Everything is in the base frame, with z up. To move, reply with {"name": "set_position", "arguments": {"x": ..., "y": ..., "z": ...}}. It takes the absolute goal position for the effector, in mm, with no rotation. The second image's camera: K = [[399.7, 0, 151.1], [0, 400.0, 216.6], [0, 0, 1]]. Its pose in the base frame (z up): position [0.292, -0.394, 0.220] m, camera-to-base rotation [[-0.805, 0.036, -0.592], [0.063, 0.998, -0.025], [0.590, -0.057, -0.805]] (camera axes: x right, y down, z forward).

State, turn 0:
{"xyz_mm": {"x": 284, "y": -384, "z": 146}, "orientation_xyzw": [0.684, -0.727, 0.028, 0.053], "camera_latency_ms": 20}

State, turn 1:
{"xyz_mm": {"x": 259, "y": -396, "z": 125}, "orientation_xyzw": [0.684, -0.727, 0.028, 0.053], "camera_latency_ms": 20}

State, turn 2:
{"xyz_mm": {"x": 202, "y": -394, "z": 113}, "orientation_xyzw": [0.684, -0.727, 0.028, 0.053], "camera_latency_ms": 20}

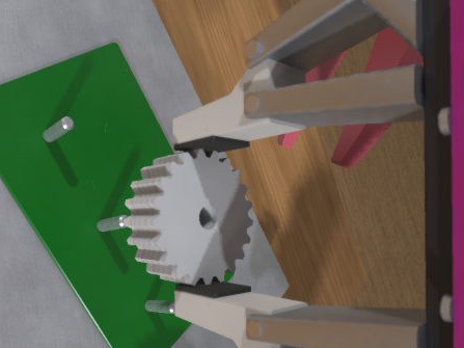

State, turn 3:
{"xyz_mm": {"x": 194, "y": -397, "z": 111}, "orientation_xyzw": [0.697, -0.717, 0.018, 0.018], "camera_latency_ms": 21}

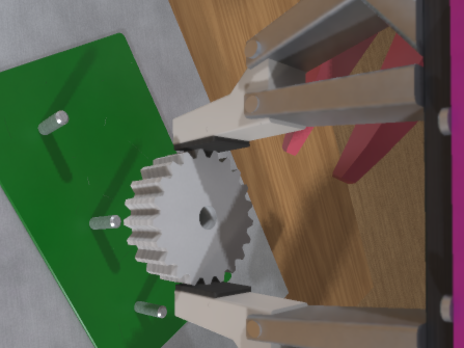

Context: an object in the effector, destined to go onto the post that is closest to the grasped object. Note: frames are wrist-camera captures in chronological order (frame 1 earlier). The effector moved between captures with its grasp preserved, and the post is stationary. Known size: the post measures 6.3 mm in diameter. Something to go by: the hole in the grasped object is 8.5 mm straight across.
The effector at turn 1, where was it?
{"x": 259, "y": -396, "z": 125}
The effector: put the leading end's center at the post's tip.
{"name": "set_position", "arguments": {"x": 194, "y": -398, "z": 67}}
